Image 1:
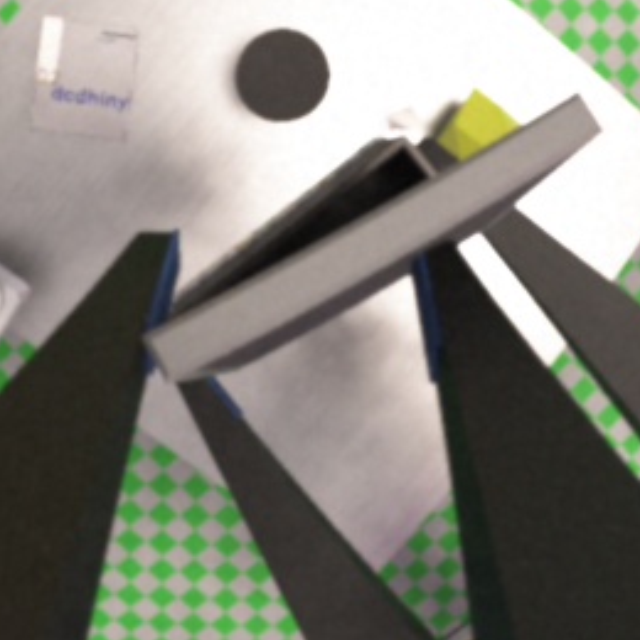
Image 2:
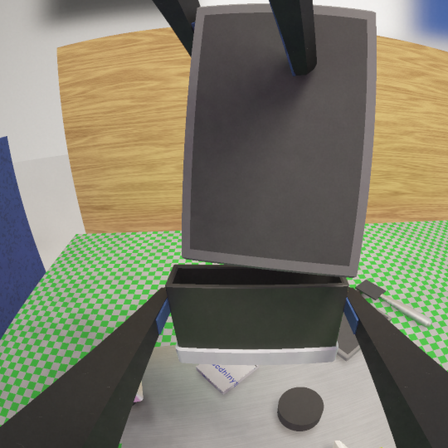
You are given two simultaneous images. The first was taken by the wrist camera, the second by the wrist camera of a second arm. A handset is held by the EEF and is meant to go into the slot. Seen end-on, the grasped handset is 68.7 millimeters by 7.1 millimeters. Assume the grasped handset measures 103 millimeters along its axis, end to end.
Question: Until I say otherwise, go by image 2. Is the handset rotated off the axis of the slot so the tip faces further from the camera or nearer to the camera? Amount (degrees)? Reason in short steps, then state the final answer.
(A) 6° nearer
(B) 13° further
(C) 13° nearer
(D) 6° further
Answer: If it were straight, the handset would be seen about 57° from end-on
It's seen about 70° from end-on
Its tail end leans 70 - 57 = 13° further from the camera, so its tip points nearer to the camera
So: C
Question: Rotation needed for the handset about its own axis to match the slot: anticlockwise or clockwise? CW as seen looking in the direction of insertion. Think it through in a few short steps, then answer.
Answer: Across its tip, its midline runs from (187, 257) to (352, 275)
Matched to the slot, that would run from (183, 261) to (349, 270)
So it's rolled about 10° clockwise
So: anticlockwise
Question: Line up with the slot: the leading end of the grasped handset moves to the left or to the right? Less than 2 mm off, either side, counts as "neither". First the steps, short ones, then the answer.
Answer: Tip at (267, 267), slot at (257, 275)
Gap along the axis ≈ 12.0 mm
Pushed straight in, it lands at (267, 291)
Its miss has a component of 10.2 px to the right
Scale that way ≈ 2.34 px/mm
Offset = 10.2 / 2.34 = 4.4 mm
So: left
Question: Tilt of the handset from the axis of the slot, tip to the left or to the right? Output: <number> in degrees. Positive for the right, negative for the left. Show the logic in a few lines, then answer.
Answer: Tip at (267, 267)
50 mm back along its center line: (277, 136)
If it were straight, that would be at (269, 137)
The difference has a component of 8.7 px to the right
At about 2.89 px/mm, that's 8.7 / 2.89 = 3.0 mm
Its tail end leans asin(3.0 / 50) = 3° that way, so its tip points to the left
So: -3
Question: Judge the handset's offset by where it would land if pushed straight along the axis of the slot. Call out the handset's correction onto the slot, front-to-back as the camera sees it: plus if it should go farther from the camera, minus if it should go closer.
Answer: +12.1 mm
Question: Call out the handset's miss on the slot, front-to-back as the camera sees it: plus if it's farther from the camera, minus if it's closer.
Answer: -12.1 mm
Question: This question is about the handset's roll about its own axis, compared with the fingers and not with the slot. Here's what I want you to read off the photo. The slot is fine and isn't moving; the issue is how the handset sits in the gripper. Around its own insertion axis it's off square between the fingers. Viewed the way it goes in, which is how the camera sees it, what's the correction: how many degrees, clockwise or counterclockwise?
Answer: 31 degrees clockwise
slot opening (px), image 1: (306, 258)
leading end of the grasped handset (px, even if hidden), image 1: (353, 291)
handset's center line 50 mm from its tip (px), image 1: (363, 272)
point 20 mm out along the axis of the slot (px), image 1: (312, 266)
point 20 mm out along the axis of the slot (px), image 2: (257, 235)
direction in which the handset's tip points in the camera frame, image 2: [-0.07, 0.97, 0.21]
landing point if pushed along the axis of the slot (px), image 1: (348, 284)
